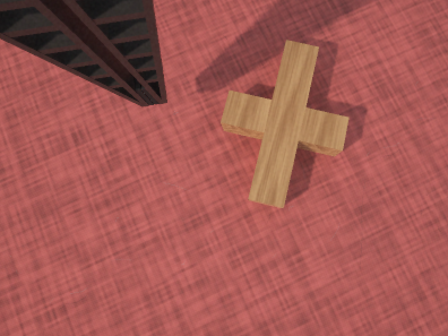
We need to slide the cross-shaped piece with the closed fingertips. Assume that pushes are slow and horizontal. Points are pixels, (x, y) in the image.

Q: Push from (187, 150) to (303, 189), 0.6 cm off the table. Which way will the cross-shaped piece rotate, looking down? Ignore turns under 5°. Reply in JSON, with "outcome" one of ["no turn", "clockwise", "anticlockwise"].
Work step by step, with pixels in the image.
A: In the image, it goes mostly right.
The center of mass is at (283, 124).
The push's line passes below the center of mass.
Pushing right, below the center of mass, turns it counterclockwise.
Answer: {"outcome": "anticlockwise"}
